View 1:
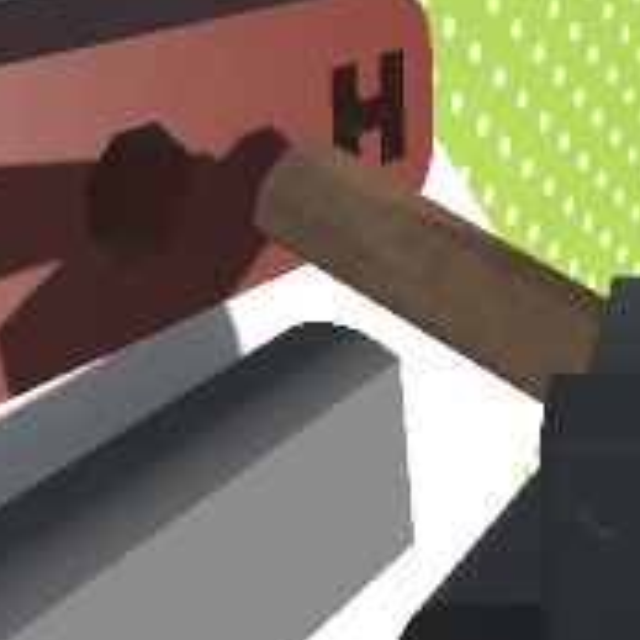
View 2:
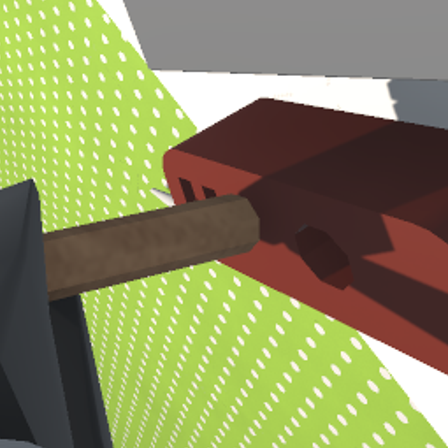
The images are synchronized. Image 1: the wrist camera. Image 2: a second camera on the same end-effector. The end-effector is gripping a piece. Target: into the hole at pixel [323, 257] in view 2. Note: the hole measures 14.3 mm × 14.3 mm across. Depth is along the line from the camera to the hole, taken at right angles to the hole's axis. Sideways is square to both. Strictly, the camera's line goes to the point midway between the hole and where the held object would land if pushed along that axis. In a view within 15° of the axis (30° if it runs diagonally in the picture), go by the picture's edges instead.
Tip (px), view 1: (293, 187)
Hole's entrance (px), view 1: (140, 192)
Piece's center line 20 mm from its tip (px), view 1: (427, 265)
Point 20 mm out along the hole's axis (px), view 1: (288, 222)
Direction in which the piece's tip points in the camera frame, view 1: [-0.84, -0.42, 0.35]
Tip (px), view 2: (240, 222)
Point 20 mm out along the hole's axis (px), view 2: (250, 306)
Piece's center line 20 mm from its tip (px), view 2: (166, 239)
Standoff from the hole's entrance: 3.6 mm
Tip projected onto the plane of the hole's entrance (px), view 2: (252, 214)
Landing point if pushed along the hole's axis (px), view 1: (269, 182)

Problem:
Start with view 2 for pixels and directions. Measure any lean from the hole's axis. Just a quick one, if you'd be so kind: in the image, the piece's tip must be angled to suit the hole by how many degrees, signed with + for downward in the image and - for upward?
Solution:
-15°

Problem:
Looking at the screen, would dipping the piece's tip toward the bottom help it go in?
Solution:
No

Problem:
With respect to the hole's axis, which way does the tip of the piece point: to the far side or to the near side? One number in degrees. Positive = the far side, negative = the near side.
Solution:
11

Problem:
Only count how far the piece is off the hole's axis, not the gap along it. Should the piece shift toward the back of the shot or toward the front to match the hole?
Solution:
Toward the front

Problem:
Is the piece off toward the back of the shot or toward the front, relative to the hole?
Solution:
Toward the back

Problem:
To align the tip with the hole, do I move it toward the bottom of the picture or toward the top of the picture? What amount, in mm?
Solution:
15.3 mm down

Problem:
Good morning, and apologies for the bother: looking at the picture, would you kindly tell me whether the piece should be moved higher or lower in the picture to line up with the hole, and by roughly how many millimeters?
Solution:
Lower, by 15.3 mm

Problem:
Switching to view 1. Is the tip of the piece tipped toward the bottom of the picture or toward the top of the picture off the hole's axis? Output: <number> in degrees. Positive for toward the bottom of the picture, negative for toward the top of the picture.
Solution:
-17
